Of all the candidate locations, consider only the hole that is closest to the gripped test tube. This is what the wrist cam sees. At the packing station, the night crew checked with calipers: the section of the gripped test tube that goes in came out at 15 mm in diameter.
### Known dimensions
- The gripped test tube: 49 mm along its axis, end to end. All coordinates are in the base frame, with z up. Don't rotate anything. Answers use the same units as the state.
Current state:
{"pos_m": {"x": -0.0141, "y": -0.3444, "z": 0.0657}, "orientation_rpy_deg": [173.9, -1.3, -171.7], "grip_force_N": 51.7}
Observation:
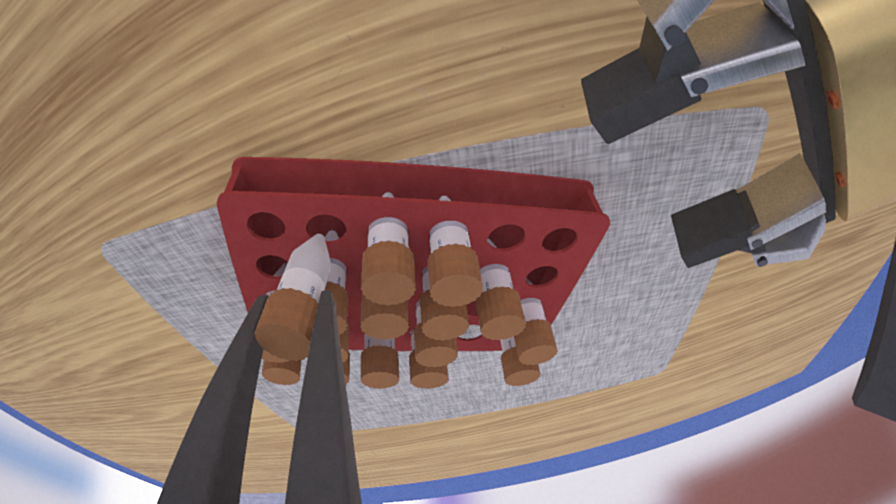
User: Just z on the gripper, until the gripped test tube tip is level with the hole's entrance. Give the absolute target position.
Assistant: {"x": -0.0141, "y": -0.3444, "z": 0.0620}
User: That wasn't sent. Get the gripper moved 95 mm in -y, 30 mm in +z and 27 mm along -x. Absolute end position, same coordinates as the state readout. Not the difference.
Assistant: {"x": -0.0411, "y": -0.4394, "z": 0.0957}
